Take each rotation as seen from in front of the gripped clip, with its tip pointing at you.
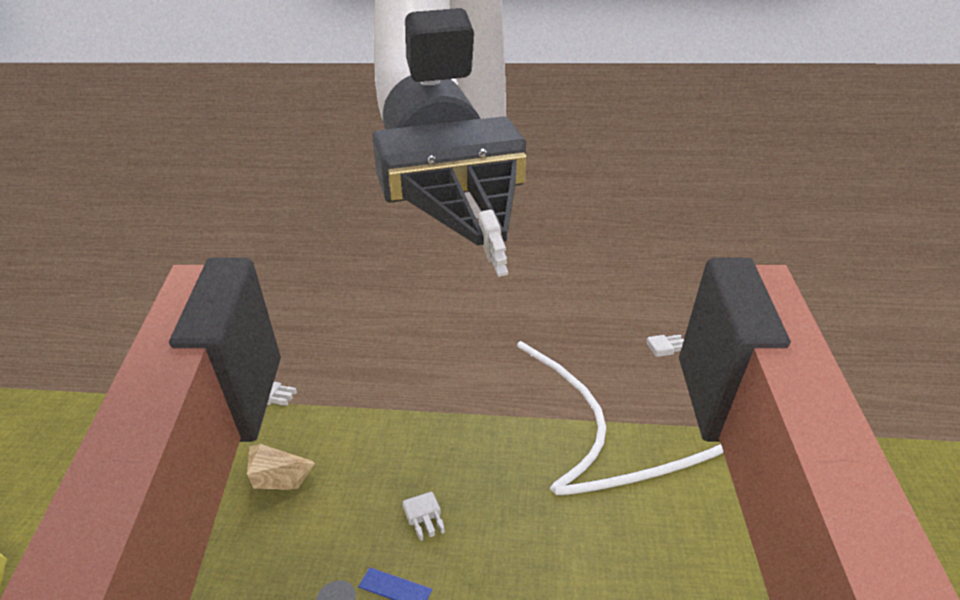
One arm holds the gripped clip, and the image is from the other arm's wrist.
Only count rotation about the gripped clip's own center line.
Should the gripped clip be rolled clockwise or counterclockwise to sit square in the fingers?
clockwise
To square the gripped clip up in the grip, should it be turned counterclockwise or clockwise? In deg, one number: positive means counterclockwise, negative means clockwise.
-6.4
